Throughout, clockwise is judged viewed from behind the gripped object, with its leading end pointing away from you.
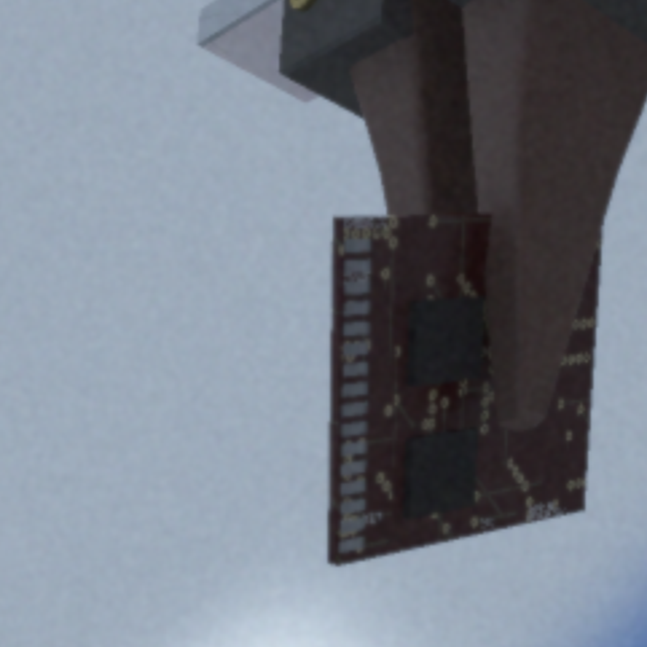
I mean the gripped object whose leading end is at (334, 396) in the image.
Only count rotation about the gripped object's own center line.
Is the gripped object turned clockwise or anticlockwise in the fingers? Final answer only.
anticlockwise
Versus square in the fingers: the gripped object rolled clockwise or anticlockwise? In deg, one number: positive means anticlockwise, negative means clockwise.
18
